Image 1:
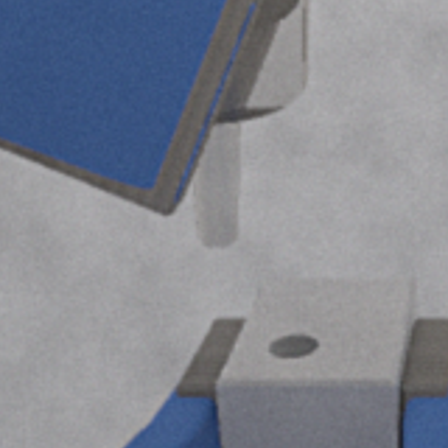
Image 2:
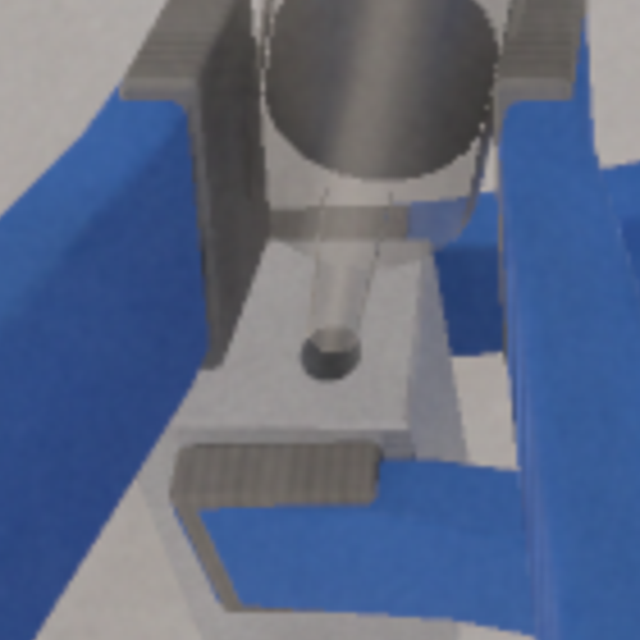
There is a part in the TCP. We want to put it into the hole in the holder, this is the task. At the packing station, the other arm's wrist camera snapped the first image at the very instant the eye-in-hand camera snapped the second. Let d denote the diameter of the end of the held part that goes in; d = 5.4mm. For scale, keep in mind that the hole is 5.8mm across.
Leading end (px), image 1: (217, 236)
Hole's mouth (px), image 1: (293, 346)
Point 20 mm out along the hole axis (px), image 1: (281, 185)
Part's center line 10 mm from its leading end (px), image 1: (215, 160)
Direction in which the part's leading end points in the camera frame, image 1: [-0.12, 0.82, 0.56]
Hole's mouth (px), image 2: (331, 353)
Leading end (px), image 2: (332, 331)
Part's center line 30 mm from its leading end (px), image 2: (377, 90)
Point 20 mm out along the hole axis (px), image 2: (300, 232)
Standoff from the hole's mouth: 15 mm
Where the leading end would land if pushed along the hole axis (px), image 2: (354, 420)
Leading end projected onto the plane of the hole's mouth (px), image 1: (229, 359)
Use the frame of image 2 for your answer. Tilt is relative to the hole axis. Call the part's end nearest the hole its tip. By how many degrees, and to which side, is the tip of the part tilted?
15° to the left
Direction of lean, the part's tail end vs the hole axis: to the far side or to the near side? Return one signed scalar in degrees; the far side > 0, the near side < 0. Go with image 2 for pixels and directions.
2
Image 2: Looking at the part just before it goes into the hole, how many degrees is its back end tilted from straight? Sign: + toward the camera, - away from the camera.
-2°
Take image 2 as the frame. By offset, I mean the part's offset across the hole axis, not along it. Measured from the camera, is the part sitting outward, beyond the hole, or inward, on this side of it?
Inward
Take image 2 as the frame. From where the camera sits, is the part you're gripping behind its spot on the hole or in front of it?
In front
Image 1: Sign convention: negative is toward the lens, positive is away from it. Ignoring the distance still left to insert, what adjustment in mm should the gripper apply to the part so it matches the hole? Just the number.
1
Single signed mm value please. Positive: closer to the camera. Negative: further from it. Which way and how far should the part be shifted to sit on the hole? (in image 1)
-1
